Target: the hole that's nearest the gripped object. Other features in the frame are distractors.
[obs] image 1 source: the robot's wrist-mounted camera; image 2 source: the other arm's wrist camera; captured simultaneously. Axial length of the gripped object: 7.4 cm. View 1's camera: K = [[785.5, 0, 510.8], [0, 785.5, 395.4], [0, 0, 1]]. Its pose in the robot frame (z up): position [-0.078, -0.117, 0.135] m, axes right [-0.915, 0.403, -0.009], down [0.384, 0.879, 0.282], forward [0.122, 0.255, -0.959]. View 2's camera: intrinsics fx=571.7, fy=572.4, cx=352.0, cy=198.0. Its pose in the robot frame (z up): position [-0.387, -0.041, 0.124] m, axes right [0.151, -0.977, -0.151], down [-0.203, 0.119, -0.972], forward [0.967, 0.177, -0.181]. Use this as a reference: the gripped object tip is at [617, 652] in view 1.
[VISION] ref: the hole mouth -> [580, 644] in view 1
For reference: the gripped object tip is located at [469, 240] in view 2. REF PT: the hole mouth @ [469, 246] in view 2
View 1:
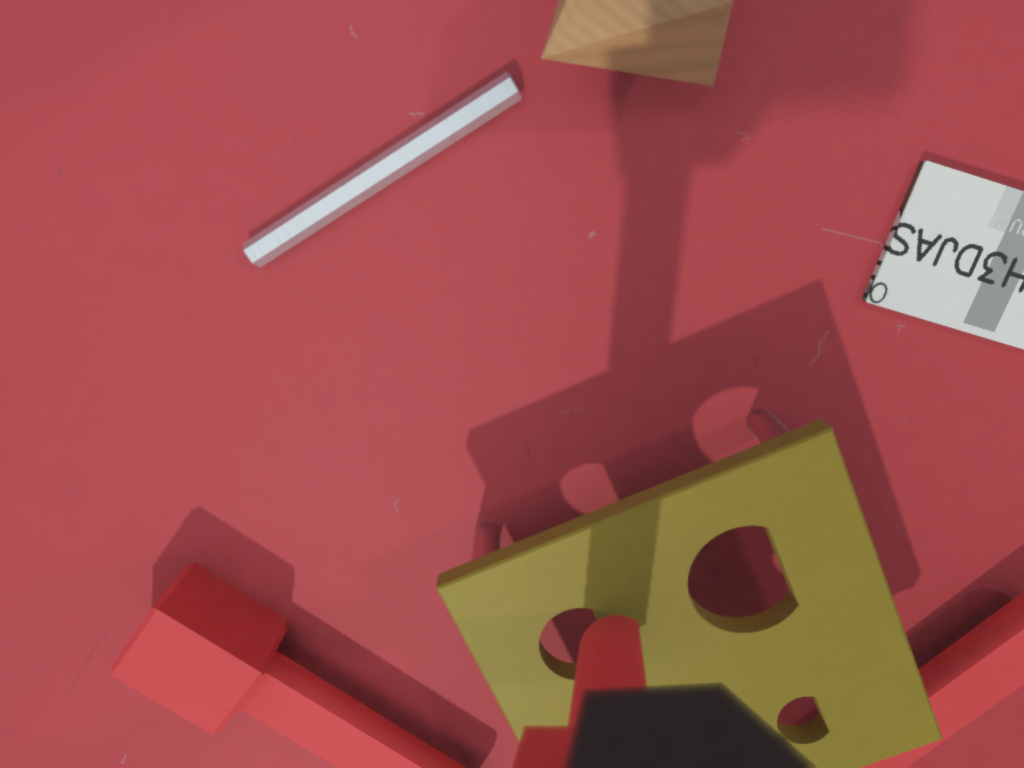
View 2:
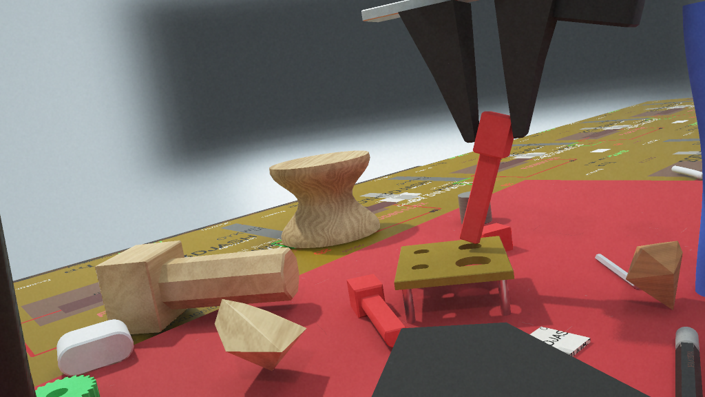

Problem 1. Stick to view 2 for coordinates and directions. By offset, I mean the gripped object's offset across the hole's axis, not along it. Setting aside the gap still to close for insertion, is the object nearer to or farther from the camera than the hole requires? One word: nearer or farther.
nearer

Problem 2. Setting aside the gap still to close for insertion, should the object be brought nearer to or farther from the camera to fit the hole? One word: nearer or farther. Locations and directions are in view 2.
farther

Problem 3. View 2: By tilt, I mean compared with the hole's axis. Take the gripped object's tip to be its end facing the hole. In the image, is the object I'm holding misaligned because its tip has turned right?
No

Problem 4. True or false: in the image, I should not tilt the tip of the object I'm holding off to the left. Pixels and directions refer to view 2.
True

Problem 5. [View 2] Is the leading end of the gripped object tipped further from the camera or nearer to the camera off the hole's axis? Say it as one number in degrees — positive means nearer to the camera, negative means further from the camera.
-1

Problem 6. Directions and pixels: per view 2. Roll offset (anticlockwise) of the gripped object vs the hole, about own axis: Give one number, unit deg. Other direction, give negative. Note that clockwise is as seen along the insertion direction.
-20

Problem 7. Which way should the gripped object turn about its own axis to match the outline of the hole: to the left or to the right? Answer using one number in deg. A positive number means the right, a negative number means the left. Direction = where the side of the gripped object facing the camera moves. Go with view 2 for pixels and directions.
+20

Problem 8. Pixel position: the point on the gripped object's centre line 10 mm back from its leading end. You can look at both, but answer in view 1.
[618, 673]

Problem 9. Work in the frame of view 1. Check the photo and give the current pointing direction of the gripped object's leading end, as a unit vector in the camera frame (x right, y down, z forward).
[0.13, 0.04, 0.99]

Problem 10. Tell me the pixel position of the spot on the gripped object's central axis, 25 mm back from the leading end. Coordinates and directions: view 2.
[479, 199]

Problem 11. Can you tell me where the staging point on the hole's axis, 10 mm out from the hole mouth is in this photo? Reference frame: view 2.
[468, 230]

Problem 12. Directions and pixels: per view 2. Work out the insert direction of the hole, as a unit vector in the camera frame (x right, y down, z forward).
[0.15, 0.97, 0.18]

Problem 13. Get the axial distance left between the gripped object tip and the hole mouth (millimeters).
5.5 mm

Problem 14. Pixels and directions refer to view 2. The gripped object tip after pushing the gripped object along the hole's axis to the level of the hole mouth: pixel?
[470, 249]

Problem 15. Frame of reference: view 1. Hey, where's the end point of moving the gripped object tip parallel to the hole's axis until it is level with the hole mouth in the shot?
[613, 632]

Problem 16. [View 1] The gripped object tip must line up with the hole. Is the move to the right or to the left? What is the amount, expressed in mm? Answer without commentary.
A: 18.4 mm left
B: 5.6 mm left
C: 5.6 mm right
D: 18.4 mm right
B

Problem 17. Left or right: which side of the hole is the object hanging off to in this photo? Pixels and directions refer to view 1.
right

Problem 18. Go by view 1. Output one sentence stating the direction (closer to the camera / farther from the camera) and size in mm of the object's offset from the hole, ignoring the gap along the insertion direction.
The object is 1.3 mm closer to the camera.
